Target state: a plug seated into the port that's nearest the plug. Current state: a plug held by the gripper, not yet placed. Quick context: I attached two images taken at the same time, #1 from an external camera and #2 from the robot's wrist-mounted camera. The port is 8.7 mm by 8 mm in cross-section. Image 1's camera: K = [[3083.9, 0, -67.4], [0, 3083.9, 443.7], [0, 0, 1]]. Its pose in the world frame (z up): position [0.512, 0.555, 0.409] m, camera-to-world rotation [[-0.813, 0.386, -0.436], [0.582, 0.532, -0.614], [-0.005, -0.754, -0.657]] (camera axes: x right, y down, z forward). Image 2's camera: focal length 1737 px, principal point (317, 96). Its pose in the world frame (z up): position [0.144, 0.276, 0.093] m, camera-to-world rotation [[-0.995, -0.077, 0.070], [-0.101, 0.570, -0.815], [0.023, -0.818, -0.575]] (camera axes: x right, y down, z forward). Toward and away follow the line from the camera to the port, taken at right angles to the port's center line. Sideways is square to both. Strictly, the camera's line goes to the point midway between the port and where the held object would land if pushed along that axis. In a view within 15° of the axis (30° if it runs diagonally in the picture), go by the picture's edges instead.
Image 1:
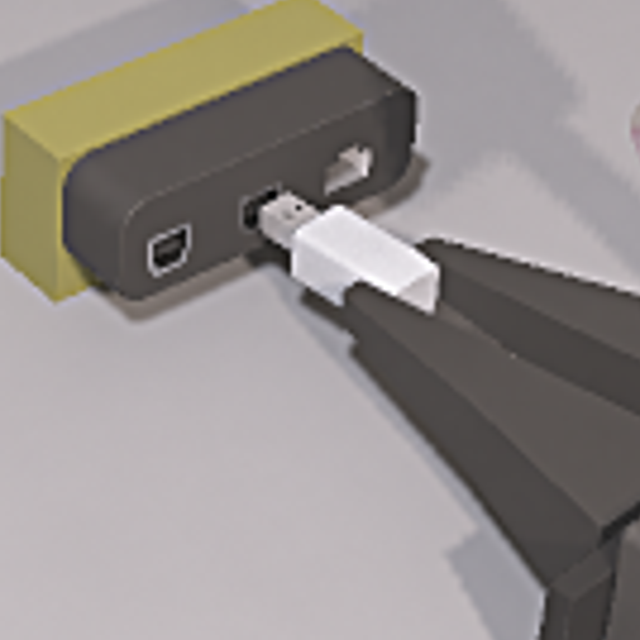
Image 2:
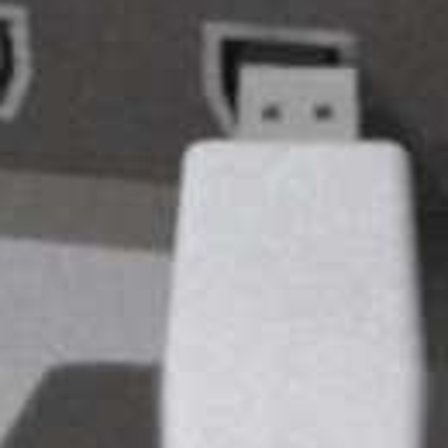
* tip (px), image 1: (272, 213)
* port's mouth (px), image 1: (259, 210)
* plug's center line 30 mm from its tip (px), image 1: (379, 279)
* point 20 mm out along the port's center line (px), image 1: (321, 258)
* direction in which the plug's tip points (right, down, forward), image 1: [-0.66, -0.49, 0.56]
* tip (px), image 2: (297, 108)
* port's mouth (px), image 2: (278, 86)
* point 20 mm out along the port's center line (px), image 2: (236, 263)
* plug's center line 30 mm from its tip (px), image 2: (294, 408)
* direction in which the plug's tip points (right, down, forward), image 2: [0.00, -0.58, 0.82]
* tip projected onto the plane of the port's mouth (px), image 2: (301, 91)
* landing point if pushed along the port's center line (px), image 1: (266, 208)

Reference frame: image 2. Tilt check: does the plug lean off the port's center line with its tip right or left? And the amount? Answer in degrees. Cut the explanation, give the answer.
left, 7°

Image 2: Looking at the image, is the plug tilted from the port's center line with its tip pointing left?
yes

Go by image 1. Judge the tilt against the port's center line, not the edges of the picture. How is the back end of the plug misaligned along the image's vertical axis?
Tilted up

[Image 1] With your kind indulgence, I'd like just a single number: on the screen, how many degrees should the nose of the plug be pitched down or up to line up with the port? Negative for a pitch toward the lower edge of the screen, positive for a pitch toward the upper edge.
+5°
